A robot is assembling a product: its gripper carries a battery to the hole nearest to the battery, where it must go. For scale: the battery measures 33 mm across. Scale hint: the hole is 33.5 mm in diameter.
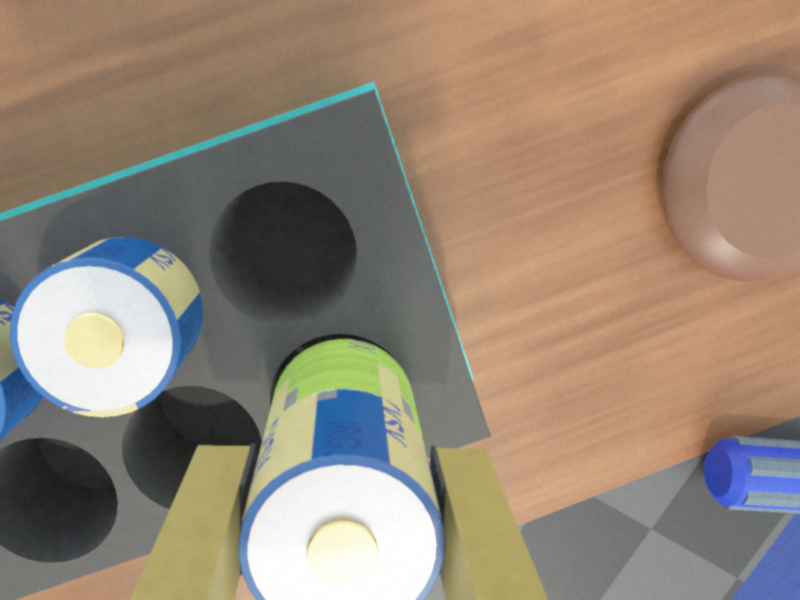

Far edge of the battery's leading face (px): [342, 468]
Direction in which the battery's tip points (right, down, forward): [-0.07, -0.25, 0.97]
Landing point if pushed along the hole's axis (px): [343, 401]
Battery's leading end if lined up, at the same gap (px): [339, 403]
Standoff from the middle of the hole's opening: 2 mm
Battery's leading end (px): [343, 405]
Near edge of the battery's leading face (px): [344, 338]
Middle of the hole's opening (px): [340, 400]
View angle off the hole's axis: 22°
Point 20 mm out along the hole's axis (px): [339, 435]
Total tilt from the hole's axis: 0°
